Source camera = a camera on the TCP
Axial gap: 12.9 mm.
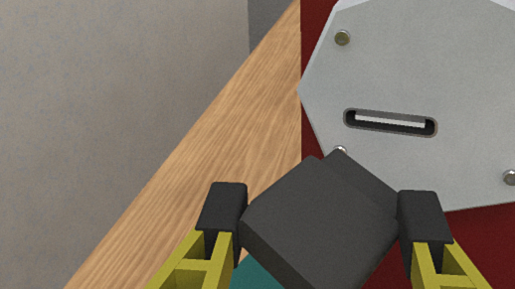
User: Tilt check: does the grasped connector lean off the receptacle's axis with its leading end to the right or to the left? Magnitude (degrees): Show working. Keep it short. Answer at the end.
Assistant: Leading end at [369, 178]
30 mm back along its center line: [305, 242]
If it were straight, that would be at [352, 256]
The difference has a component of 49.3 px to the left
At about 4.57 px/mm, that's 49.3 / 4.57 = 10.8 mm
Its rear end leans asin(10.8 / 30) = 21° that way, so its leading end points to the right
=> 21 degrees right
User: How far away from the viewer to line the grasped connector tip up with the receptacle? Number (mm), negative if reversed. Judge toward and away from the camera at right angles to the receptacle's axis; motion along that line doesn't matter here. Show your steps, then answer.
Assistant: Leading end at [369, 178], receptacle at [388, 122]
Gap along the axis ≈ 12.9 mm
Pushed straight in, it lands at [374, 153]
Its miss has a component of 33.9 px away from the viewer
Scale that way ≈ 2.98 px/mm
Offset = 33.9 / 2.98 = 11.4 mm
=> -11.4
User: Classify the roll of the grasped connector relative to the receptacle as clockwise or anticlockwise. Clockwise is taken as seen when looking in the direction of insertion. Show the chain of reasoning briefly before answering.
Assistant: Across its leading end, its midline runs from [333, 151] to [408, 207]
Matched to the receptacle, that would run from [331, 163] to [412, 195]
So it's rolled about 20° clockwise
=> clockwise
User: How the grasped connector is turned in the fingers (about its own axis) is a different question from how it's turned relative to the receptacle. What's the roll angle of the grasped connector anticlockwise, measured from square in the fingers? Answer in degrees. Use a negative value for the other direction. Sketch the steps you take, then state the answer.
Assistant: Across its leading end, its midline runs from [333, 151] to [408, 207]
Square in the fingers, that would run from [331, 162] to [412, 196]
So it's rolled about 19° clockwise
=> -19
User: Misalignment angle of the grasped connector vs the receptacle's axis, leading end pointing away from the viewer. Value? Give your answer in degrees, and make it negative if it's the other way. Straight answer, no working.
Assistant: -5
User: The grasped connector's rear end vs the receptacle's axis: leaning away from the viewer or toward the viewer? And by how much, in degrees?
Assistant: 5 degrees away
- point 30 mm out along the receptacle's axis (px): [377, 181]
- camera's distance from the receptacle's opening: 14.6 cm
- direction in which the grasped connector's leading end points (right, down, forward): [0.64, -0.28, 0.72]
